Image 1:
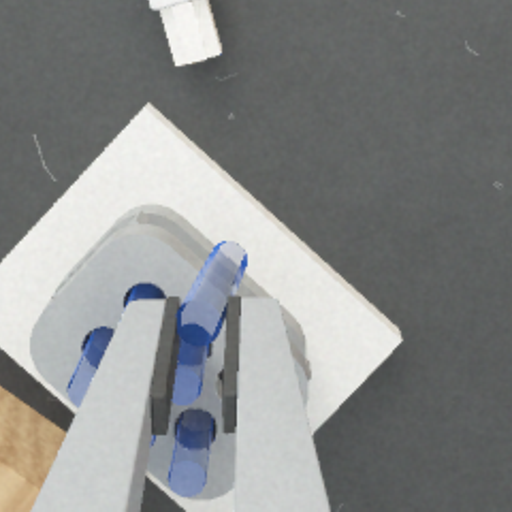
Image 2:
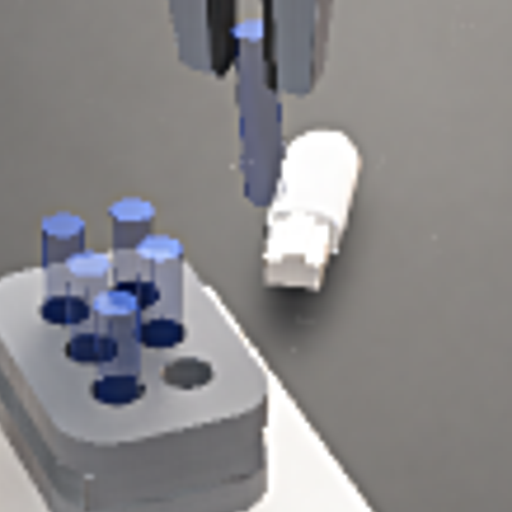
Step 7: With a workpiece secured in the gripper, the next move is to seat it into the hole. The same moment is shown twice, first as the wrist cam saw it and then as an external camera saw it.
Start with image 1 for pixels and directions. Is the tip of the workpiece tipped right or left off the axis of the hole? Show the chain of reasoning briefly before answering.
Tip at (229, 258)
30 mm back along its center line: (203, 311)
If it were straight, that would be at (220, 317)
The difference has a component of 16.9 px left
At about 5.64 px/mm, that's 16.9 / 5.64 = 3.0 mm
Its rear end leans asin(3.0 / 30) = 6° that way, so its tip points right
So: Right
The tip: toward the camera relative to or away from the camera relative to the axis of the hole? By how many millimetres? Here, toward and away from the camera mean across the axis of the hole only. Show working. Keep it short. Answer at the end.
Image 1: tip at (229, 258), hole at (236, 386)
Image 2: tip at (265, 197), hole at (187, 373)
Let g be the gap along the axis, d the offset away from image 1's camera, and s the offset to the right in image 1
s ≈ -5.0 mm
In image 1 it looks -24.4 mm out along the axis: 0.45 g + 0.89 d + 0.02 s = -24.4
In image 2 it looks 34.1 mm out along the axis: 0.82 g - 0.49 d - 0.31 s = 34.1
Solving: g = 18.0 mm, d = -36.4 mm
So: Toward, 36.4 mm
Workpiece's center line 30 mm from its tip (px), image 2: (256, 56)
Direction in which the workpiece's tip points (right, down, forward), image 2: [0.08, 0.81, 0.58]
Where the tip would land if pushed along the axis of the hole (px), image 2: (264, 275)
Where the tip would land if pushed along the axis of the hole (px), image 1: (233, 230)
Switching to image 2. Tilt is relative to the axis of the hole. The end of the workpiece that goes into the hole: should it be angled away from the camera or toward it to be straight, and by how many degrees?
Away from the camera, 4°
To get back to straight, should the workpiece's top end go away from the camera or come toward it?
Toward
